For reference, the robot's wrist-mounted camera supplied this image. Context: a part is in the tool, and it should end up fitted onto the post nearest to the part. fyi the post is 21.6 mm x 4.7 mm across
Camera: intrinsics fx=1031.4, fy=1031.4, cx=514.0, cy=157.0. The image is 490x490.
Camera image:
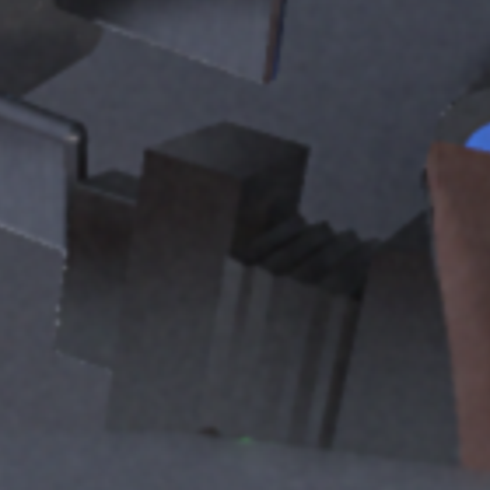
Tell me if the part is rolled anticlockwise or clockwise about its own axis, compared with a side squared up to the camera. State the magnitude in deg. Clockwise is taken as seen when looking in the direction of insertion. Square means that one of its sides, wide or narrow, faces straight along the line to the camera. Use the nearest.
28 degrees anticlockwise

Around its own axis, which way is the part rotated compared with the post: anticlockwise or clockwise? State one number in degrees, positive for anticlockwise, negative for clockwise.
-17

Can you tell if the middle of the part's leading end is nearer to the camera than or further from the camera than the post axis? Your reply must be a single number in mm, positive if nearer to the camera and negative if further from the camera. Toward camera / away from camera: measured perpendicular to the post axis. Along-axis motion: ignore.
-6.0

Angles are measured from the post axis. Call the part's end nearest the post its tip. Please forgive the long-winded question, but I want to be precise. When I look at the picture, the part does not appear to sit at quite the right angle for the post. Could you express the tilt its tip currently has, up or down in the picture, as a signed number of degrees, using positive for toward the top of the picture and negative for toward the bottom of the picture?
-3°

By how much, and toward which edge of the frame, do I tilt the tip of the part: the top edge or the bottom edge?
3° toward the top edge

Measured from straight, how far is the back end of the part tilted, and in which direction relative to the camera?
4°, toward the camera

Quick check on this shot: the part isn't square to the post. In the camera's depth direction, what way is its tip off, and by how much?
Away from the camera, 4°

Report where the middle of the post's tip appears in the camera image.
[82, 192]

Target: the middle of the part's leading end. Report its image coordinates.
[82, 259]

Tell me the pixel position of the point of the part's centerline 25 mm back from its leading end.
[242, 313]

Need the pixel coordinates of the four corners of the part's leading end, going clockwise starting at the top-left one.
[73, 181], [112, 167], [90, 330], [51, 352]

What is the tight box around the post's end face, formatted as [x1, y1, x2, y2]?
[77, 131, 88, 249]

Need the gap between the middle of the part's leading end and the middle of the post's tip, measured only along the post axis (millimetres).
1.2

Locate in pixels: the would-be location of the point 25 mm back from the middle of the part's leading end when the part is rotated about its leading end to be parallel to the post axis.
[242, 323]

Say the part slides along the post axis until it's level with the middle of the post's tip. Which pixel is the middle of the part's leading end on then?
[74, 256]

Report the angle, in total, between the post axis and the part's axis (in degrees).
5
